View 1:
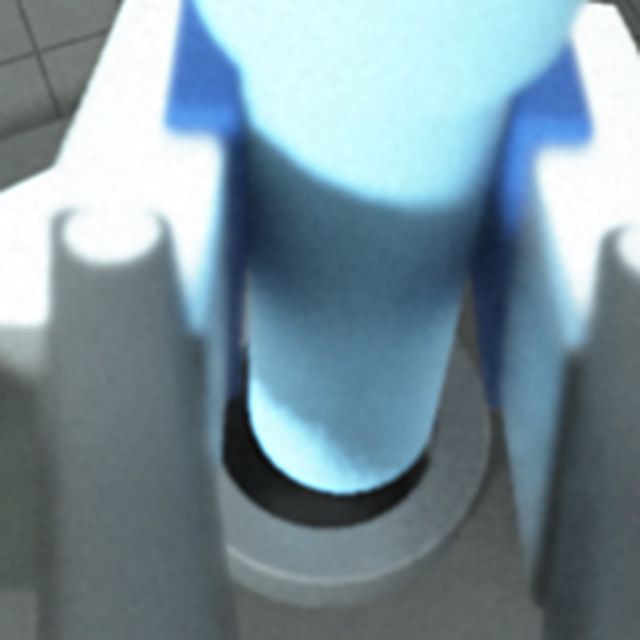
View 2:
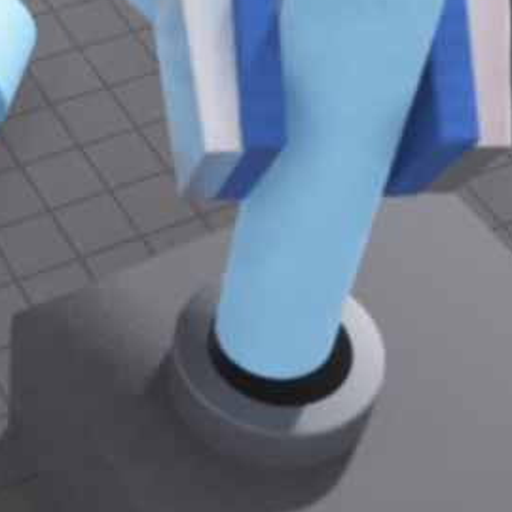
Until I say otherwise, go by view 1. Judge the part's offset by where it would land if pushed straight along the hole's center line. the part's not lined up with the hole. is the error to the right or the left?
to the right
